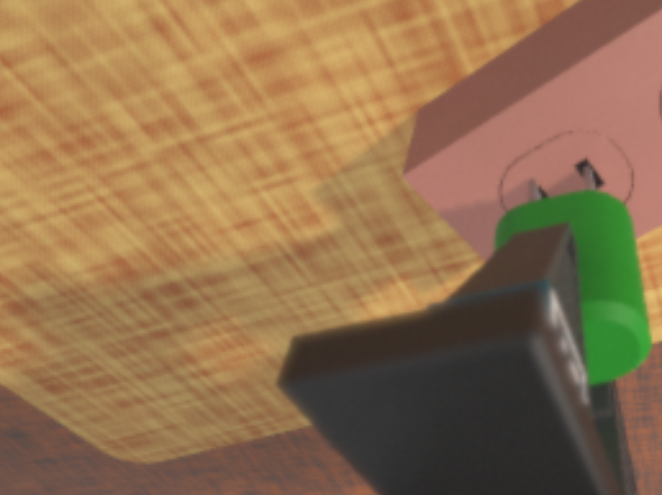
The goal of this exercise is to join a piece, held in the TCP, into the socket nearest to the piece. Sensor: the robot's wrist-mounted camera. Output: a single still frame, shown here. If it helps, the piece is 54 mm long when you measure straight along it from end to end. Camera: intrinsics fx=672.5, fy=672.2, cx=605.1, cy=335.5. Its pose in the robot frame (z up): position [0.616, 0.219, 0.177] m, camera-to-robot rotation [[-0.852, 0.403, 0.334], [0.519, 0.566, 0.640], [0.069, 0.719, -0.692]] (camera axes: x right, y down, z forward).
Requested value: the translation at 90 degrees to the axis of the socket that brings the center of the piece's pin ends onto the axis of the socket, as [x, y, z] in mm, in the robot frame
[0.1, 1.8, 0.0]
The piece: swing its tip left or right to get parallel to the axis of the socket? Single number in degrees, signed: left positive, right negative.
0.0
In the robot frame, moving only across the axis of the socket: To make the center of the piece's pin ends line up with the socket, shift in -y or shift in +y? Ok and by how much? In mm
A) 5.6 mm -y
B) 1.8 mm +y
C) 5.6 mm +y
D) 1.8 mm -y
B
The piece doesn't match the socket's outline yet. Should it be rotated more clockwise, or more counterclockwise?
It should be rotated more counterclockwise.
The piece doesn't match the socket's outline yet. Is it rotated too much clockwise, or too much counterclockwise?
It's rotated too much clockwise.
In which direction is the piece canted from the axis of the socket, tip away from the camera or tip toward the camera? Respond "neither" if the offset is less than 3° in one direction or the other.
neither
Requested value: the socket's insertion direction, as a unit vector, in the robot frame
[0.00, 0.00, -1.00]
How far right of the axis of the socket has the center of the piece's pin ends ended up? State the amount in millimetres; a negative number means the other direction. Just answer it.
-0.9
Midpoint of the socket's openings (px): [566, 188]
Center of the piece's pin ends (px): [562, 183]
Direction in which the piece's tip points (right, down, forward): [-0.07, -0.72, 0.69]
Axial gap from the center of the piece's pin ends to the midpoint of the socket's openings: 0.1 mm
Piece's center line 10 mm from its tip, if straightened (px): [563, 209]
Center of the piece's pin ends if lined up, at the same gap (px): [566, 188]
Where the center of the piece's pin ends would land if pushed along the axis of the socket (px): [562, 182]
